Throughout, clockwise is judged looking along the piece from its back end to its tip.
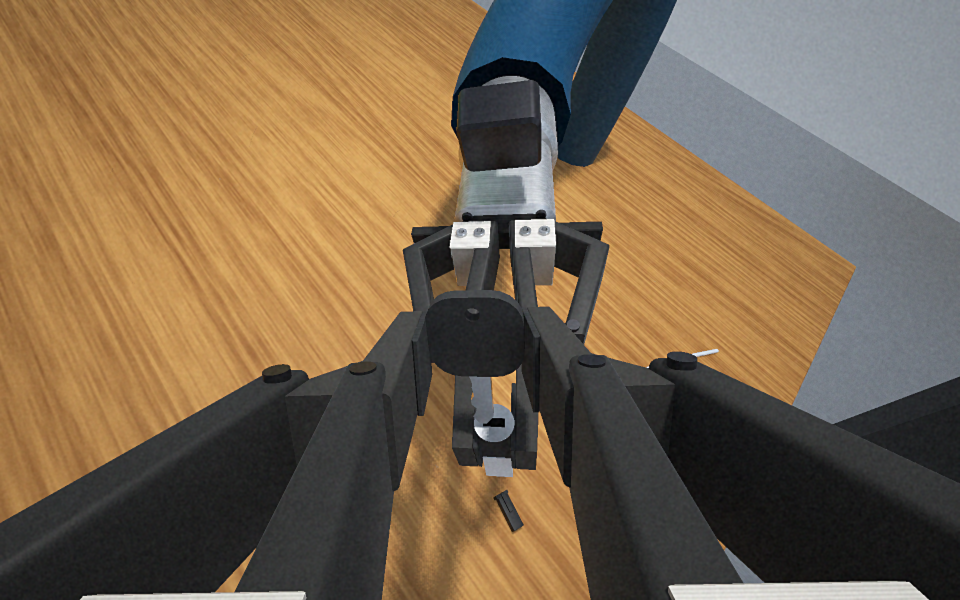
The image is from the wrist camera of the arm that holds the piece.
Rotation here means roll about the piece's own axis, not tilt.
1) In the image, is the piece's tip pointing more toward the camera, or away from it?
Away
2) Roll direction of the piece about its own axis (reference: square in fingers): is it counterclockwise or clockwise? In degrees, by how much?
Clockwise, 8 degrees
